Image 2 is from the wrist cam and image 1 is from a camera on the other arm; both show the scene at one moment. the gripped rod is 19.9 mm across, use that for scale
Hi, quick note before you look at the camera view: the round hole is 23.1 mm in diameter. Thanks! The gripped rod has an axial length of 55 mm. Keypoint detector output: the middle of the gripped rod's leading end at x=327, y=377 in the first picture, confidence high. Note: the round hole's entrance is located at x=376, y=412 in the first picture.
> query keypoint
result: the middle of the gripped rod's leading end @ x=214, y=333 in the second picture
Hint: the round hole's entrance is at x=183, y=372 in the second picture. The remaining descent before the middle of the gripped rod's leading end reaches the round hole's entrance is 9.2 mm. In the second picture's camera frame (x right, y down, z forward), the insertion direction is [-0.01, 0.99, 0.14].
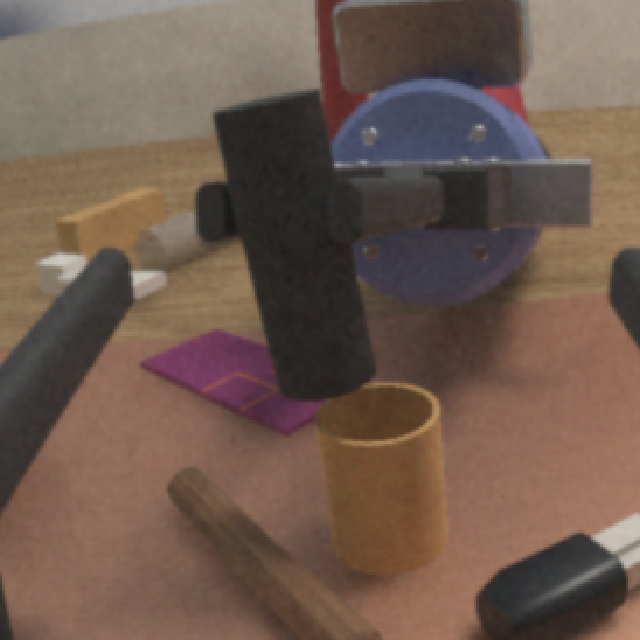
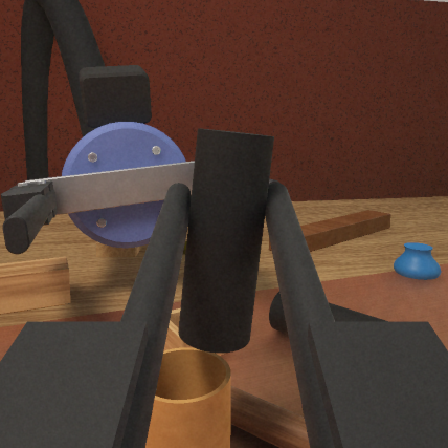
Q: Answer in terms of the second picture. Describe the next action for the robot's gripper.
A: Tilt the gripped rod's tail end 6° left, pivoting on its tip. Shift the gripped rod 8.4 mm left and 3.1 mm closer to the camera. Then guide it straight in.
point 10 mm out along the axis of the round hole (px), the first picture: x=372, y=368
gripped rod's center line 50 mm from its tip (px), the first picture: x=271, y=128
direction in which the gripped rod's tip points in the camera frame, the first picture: [0.19, 0.94, 0.27]
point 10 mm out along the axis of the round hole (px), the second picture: x=183, y=337
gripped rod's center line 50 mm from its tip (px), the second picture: x=233, y=152
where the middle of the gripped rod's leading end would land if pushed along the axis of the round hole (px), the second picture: x=214, y=364
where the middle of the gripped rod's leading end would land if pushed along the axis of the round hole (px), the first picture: x=333, y=418
